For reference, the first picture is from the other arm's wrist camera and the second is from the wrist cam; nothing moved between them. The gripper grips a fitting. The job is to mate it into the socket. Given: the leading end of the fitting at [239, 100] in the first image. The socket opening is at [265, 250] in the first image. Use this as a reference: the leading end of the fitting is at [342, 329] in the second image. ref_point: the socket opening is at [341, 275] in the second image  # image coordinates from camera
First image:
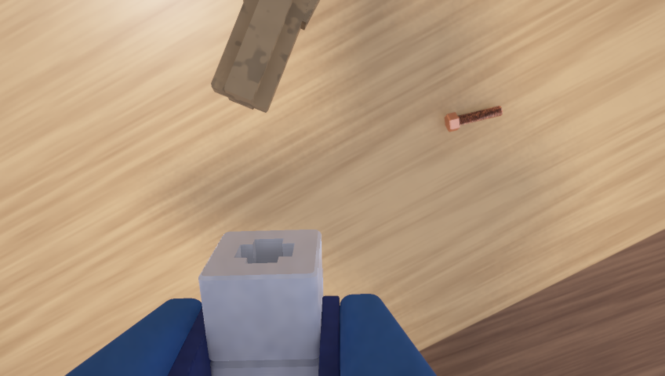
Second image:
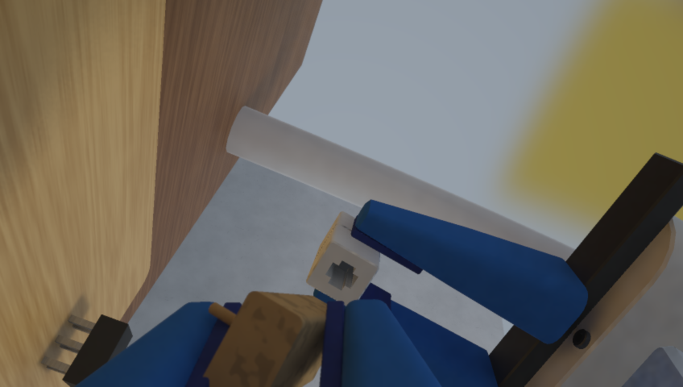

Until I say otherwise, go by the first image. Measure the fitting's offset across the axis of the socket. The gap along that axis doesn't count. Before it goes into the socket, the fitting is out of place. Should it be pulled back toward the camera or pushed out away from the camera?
Pushed out
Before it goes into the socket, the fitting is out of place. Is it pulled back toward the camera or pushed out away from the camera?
Pulled back
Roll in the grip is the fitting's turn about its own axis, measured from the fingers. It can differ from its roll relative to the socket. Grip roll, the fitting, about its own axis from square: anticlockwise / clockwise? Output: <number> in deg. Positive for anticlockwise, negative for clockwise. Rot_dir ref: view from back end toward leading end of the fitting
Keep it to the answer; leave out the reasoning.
-29
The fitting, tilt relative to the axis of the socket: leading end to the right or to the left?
Left
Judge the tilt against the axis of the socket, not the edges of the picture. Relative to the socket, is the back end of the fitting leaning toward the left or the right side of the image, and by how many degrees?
Toward the right side, 26 degrees
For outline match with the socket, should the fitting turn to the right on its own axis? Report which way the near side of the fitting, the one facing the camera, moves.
No
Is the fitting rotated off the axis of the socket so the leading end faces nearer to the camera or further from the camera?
Nearer
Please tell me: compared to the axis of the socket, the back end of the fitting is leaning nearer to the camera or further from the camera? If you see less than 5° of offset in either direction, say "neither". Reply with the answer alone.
Further
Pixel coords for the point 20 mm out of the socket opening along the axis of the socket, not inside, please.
[252, 98]
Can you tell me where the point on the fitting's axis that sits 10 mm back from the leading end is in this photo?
[271, 19]
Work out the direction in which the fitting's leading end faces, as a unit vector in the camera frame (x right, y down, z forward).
[-0.36, 0.93, -0.04]
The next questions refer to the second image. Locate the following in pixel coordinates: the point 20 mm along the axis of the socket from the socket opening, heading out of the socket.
[331, 317]
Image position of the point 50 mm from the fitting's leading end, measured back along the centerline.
[264, 349]
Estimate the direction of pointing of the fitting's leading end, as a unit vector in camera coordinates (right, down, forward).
[0.19, 0.22, 0.96]
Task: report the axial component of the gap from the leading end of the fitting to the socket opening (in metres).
0.0203 m
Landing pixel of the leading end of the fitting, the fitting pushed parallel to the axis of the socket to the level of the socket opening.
[351, 284]
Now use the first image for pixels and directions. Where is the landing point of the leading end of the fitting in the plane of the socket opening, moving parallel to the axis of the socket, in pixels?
[254, 262]
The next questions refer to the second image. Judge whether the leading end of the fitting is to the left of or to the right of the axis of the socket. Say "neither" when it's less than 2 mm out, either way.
Right
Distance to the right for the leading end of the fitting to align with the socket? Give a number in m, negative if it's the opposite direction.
-0.0030
